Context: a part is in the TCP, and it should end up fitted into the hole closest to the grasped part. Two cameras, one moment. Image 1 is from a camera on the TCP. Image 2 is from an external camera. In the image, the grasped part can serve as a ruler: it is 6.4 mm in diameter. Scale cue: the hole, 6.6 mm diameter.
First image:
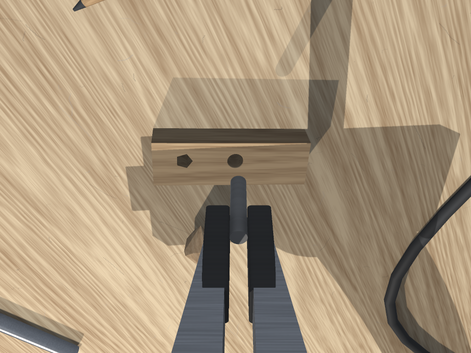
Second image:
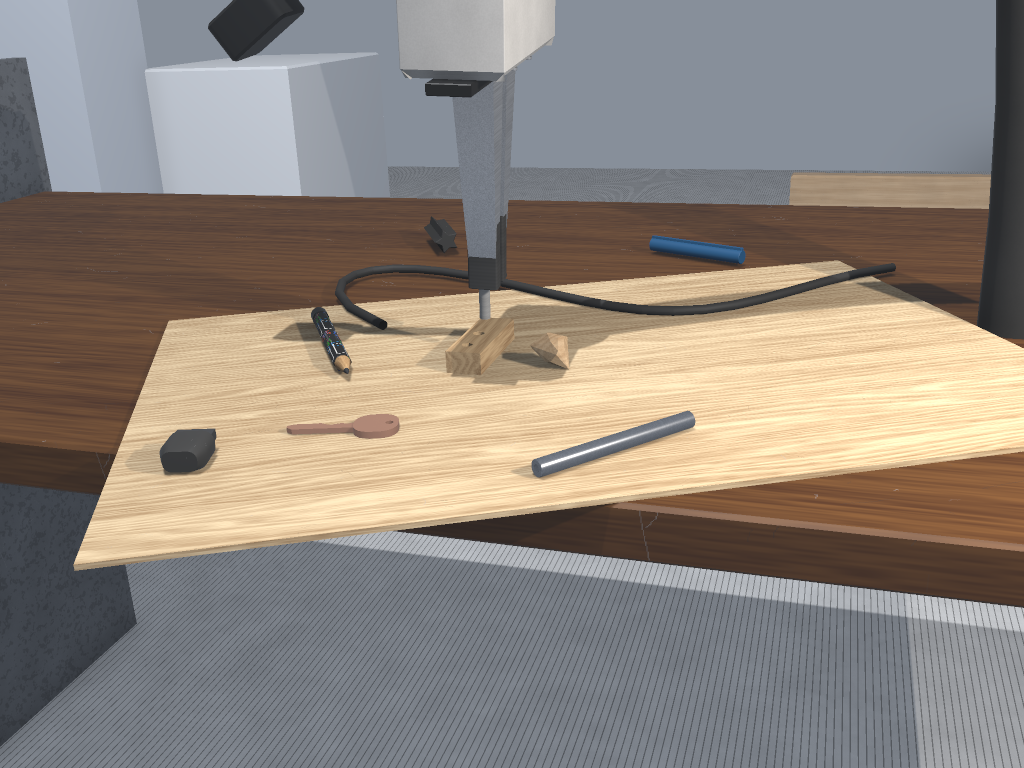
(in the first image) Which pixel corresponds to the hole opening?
[235, 160]
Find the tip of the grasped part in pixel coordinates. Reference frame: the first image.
[238, 182]
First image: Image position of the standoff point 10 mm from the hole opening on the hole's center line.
[237, 173]
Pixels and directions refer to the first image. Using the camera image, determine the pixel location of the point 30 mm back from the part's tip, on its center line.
[238, 233]
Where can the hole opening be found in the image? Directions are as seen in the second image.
[478, 333]
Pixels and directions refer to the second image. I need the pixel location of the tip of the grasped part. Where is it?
[485, 317]
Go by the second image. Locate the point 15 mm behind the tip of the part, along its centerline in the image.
[484, 293]
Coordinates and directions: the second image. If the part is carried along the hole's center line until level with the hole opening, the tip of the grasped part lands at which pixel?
[485, 333]
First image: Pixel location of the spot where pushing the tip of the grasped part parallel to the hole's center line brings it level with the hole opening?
[236, 169]
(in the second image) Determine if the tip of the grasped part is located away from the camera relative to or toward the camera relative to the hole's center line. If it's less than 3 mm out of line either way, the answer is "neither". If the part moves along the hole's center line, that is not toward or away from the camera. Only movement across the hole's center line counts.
neither
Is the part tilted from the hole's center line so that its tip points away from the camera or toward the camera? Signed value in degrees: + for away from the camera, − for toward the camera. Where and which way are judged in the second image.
5.9
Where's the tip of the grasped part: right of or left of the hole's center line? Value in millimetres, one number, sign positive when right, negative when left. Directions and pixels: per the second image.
4.1
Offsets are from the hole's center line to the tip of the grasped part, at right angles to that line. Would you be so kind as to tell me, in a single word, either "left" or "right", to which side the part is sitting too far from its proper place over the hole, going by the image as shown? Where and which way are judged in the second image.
right
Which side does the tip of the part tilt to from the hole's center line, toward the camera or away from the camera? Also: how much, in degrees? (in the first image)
toward, 2.4°
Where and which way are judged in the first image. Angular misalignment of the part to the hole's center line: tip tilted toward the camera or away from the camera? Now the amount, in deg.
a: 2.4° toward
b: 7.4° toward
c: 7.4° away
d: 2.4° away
a
